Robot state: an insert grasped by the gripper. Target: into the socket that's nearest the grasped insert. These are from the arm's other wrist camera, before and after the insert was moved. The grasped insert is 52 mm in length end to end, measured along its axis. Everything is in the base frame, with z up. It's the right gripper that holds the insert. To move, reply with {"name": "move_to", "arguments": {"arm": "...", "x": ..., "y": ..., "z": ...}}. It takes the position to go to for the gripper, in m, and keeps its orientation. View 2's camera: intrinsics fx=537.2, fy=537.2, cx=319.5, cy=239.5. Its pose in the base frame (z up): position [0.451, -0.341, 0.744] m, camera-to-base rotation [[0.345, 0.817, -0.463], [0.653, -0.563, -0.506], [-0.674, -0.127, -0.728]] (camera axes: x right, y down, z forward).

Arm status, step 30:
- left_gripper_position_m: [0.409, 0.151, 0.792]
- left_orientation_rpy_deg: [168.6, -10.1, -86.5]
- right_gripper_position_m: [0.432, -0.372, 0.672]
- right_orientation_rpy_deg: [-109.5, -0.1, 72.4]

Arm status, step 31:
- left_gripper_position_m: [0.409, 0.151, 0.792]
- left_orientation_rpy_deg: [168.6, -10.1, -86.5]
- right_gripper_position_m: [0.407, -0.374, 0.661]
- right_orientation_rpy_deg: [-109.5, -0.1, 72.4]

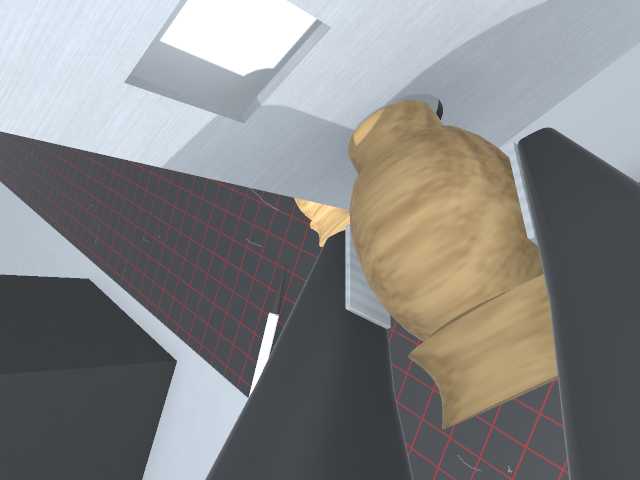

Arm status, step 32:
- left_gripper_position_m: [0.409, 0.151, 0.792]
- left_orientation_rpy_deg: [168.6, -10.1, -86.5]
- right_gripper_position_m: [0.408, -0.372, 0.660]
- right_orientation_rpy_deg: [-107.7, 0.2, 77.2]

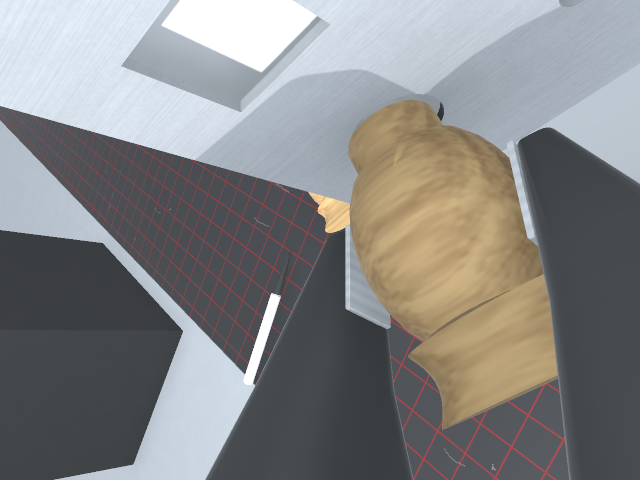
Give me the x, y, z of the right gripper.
[0.408, -0.372, 0.660]
